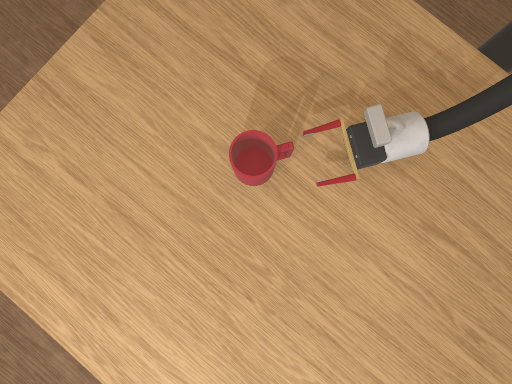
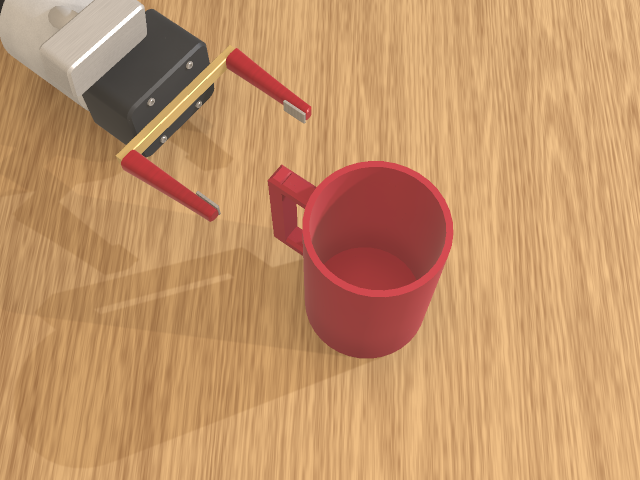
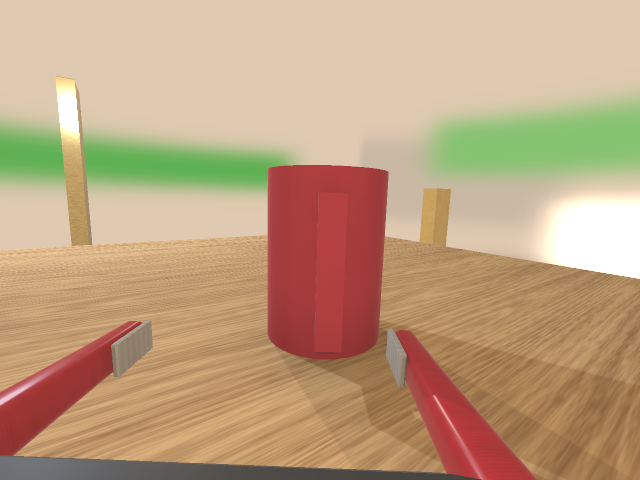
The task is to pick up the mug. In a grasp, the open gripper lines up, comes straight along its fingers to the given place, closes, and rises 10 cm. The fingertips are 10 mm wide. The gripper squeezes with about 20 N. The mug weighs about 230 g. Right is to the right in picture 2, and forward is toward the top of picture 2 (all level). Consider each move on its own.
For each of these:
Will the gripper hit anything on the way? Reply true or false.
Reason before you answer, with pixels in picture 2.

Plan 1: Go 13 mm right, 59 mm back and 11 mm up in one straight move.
Path of the gripper's tip: [263, 163] to [281, 245]
Height above the table: 41 mm to 51 mm
Nothing is in the way.
Answer: false

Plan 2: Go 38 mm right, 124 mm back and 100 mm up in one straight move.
Path of the gripper's tip: [263, 163] to [331, 301]
Height above the table: 41 mm to 140 mm
After 94 mm, a finger hits the mug at [344, 178].
Answer: true
